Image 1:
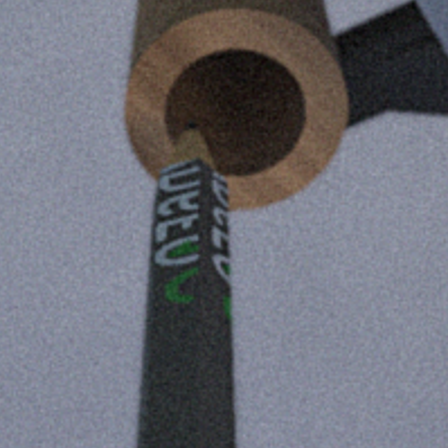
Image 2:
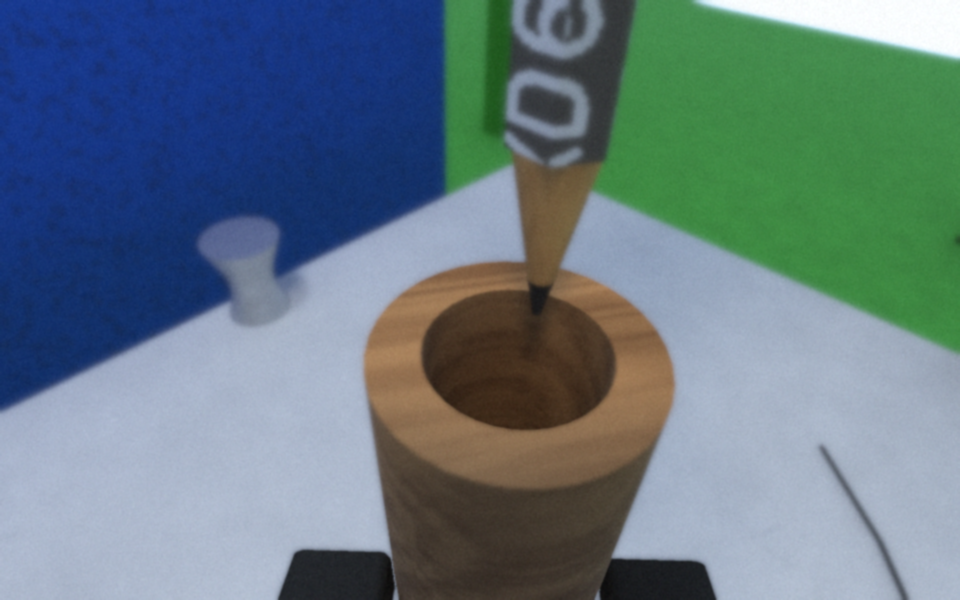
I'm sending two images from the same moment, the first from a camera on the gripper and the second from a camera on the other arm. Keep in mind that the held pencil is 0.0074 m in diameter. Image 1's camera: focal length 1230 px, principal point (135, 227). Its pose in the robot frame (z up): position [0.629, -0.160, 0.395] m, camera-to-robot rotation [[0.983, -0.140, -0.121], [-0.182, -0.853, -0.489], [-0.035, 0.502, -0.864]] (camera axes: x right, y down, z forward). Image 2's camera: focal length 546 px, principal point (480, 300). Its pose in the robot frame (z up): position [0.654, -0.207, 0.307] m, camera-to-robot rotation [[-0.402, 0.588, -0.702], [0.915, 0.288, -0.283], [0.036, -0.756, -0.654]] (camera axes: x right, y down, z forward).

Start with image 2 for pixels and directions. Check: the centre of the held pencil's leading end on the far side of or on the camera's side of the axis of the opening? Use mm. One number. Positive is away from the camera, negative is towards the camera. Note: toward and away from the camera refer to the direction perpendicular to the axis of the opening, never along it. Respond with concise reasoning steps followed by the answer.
Image 2: leading end at (536, 312), opening at (518, 350)
Image 1: leading end at (191, 122), opening at (235, 114)
Let g be the gap along the axis, d the offset away from image 2's camera, and s the offset to the right in image 2
s ≈ 1.1 mm
In image 2 it looks 3.3 mm out along the axis: 0.71 g + 0.7 d - 0.01 s = 3.3
In image 1 it looks -4.6 mm across the axis (right is positive): -0.94 d - 0.35 s = -4.6
Solving: g = 0.2 mm, d = 4.5 mm
Answer: 4.5
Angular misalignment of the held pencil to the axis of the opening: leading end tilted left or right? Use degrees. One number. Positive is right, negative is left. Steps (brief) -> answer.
Leading end at (536, 312)
20 mm back along its center line: (569, 58)
If it were straight, that would be at (569, 58)
The difference has a component of 0.2 px right
At about 16.99 px/mm, that's 0.2 / 16.99 = 0.0 mm
Its back end leans asin(0.0 / 20) = 0° that way
Answer: 0
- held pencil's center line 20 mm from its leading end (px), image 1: (189, 219)
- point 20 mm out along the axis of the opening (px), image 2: (546, 84)
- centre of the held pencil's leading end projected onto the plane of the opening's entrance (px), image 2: (536, 313)
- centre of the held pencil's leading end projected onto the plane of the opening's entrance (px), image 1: (191, 122)
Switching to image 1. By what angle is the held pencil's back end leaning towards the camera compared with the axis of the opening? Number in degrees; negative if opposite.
0
